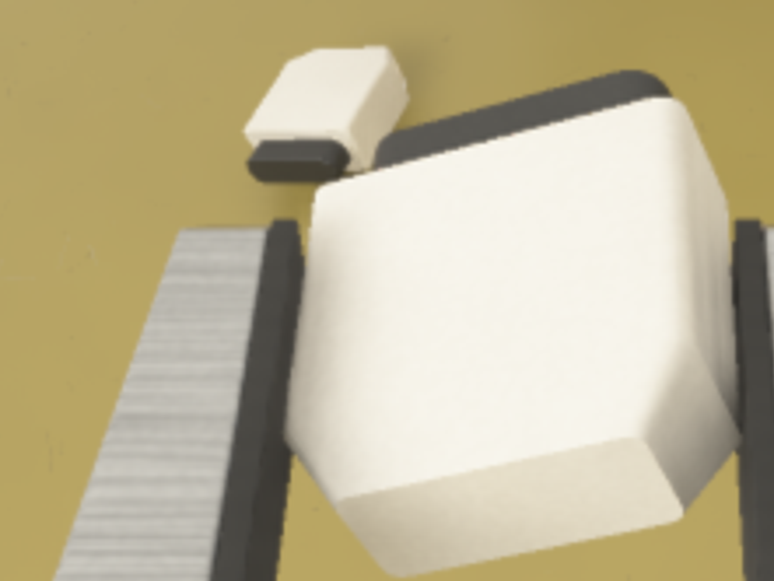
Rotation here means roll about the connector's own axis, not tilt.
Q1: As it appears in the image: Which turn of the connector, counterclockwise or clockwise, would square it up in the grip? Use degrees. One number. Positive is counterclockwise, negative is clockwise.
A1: -20
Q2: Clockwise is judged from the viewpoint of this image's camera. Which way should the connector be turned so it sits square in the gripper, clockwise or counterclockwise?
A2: clockwise
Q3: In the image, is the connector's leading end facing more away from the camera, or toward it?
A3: away
